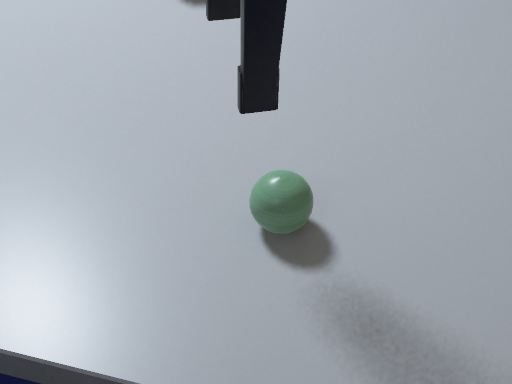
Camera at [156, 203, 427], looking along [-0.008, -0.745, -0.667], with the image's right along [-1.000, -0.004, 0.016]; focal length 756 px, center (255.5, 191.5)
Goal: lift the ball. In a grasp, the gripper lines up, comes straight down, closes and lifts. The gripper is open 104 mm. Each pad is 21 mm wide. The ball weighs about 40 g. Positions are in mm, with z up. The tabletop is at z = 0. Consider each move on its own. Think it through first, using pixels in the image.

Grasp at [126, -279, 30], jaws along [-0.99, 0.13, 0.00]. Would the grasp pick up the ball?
Open fingertips: [223, 154] and [348, 166]
Their height above the table: 30 mm
Way in: clear.
Between the pads: nothing. They close 10 mm to the side of it.
Answer: No

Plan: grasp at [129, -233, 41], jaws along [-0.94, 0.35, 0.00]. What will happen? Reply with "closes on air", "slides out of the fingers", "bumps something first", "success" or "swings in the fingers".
Open fingertips: [222, 171] and [349, 204]
Their height above the table: 41 mm
Way in: clear.
The fingers overlap it by 9 mm from their tips.
They meet a corner or a slope.
That's too steep for friction to hold.
Answer: slides out of the fingers
